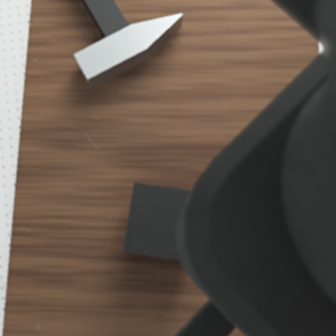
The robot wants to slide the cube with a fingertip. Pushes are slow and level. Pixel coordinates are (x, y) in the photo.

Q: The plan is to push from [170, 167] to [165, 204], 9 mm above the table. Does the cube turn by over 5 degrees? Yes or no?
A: No

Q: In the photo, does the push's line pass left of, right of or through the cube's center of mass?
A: Through it

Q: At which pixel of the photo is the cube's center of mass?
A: [162, 223]
